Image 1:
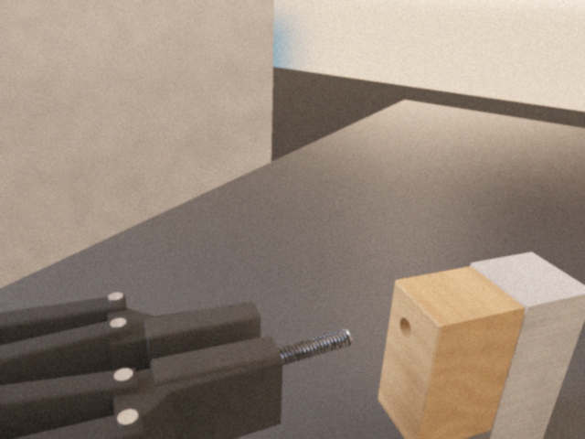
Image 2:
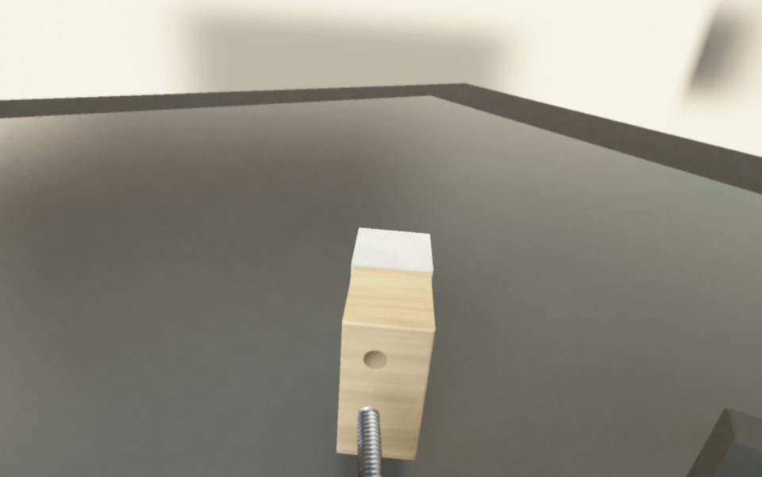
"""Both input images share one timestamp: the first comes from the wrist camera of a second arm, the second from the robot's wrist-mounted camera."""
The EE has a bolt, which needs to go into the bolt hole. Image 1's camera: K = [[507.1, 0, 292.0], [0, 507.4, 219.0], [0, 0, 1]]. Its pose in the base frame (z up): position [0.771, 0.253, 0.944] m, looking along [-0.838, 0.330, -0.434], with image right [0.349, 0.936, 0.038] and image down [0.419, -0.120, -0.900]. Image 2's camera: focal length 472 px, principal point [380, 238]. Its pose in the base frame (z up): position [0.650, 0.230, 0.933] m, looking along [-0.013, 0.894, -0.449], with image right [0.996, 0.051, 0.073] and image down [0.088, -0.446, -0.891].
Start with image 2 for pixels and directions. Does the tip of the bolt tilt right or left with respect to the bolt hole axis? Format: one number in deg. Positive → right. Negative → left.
-5
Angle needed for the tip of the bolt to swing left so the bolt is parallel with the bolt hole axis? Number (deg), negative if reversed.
-5
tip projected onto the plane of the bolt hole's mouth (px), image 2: [373, 357]
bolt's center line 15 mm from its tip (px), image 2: [369, 462]
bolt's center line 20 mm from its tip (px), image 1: [295, 352]
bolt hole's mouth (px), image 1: [405, 328]
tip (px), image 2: [368, 413]
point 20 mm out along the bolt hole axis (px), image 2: [370, 408]
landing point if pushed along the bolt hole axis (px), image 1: [405, 324]
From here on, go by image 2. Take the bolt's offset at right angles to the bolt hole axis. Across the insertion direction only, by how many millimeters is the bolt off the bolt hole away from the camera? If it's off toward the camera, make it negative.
-1.1 mm
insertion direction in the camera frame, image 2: [0.05, -0.45, 0.89]
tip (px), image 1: [347, 337]
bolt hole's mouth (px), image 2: [375, 359]
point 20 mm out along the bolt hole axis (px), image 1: [355, 339]
